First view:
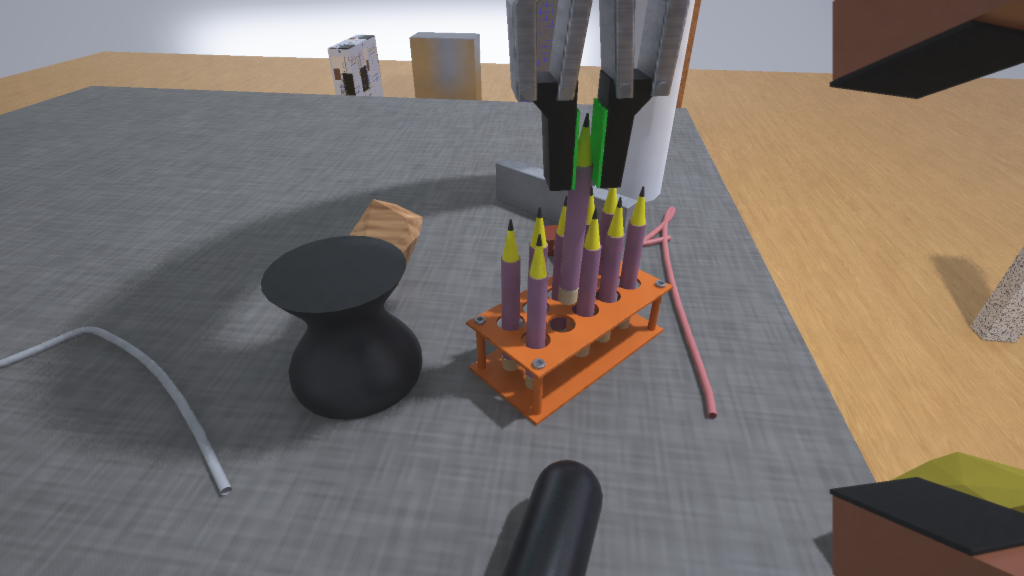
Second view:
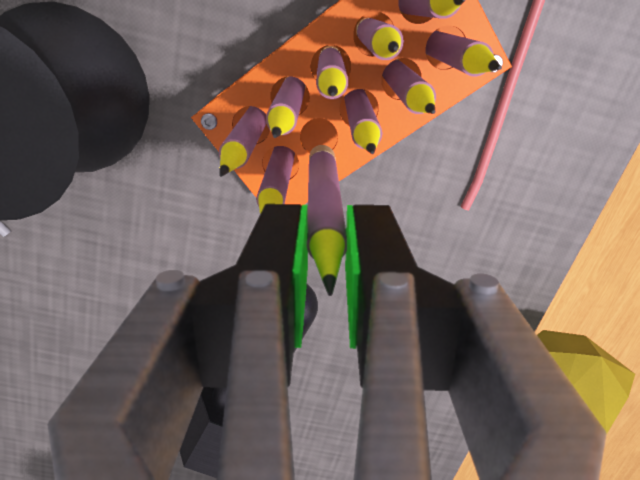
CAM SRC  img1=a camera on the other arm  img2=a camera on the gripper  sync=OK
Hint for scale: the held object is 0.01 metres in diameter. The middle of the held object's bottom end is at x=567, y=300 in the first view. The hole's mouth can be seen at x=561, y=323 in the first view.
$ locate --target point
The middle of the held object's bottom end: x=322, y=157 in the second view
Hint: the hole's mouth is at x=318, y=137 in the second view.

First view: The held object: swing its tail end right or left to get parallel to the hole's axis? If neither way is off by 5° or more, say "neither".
neither
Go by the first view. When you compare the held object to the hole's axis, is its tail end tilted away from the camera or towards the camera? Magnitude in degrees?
away, 1°
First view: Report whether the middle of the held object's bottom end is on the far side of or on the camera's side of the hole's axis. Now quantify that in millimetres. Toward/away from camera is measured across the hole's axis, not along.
camera's side, 3 mm
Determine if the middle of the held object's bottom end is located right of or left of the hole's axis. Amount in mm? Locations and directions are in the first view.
right, 2 mm
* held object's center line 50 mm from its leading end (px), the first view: x=576, y=214
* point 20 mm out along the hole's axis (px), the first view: x=563, y=293
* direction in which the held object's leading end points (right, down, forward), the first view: [-0.03, 0.82, 0.57]
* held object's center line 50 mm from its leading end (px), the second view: x=324, y=206
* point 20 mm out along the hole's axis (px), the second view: x=318, y=150
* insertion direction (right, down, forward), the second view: [0.01, -0.44, 0.90]
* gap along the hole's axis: 18 mm
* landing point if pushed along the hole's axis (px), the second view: x=322, y=144
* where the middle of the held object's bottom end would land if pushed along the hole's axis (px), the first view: x=565, y=326
